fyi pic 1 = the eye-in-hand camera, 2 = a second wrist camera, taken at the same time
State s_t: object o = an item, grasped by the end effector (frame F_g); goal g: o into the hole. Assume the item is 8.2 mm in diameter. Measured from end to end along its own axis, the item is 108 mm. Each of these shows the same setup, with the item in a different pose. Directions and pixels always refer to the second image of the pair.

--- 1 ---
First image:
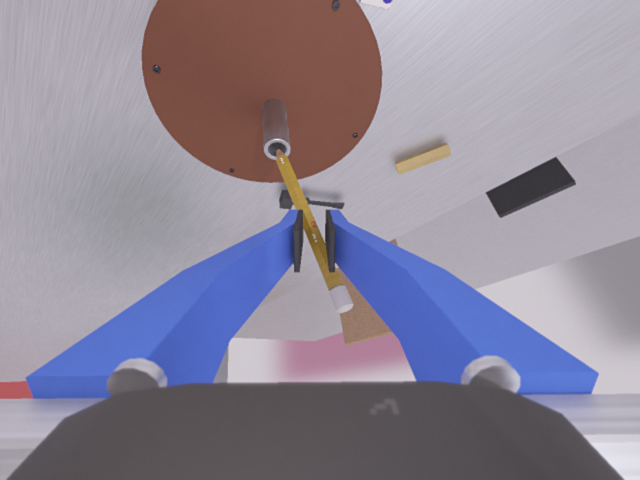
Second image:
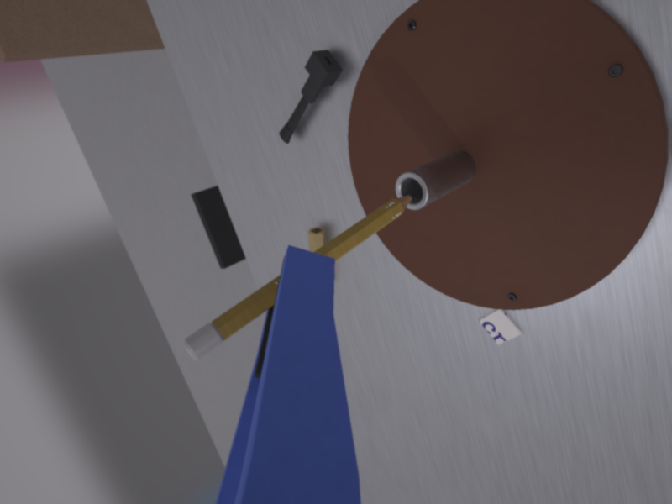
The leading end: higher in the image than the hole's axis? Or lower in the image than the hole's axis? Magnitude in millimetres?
1.8 mm lower

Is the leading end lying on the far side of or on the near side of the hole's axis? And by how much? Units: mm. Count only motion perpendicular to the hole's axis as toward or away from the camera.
0.9 mm to the near side

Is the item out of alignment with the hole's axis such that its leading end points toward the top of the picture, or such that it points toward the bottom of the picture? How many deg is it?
7° up

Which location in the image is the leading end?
(413, 194)

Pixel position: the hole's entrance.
(410, 191)

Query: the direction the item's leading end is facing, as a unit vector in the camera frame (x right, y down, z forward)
[0.74, -0.52, 0.43]

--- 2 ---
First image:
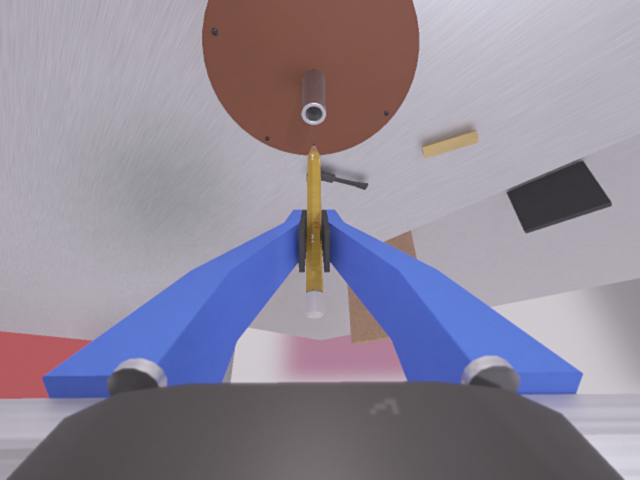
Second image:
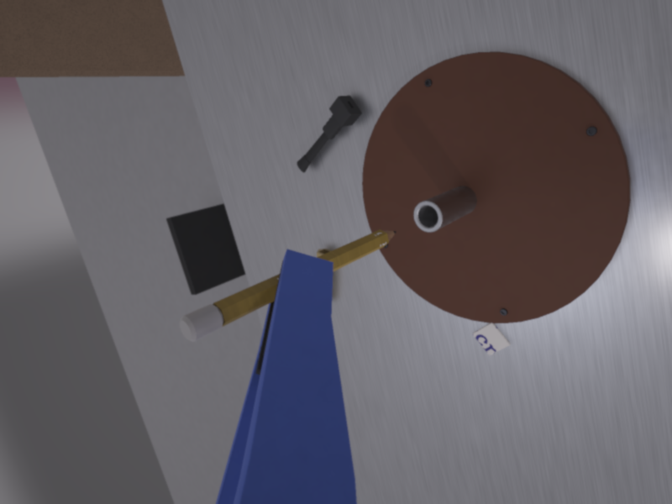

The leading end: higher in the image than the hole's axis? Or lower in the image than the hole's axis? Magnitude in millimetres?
0.0 mm

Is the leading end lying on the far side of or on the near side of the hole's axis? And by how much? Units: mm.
0.0 mm

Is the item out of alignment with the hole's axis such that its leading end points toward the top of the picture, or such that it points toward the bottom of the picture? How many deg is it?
0°

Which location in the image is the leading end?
(395, 231)

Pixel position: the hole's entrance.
(427, 216)

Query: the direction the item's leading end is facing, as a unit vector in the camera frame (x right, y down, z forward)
[0.66, -0.30, 0.69]
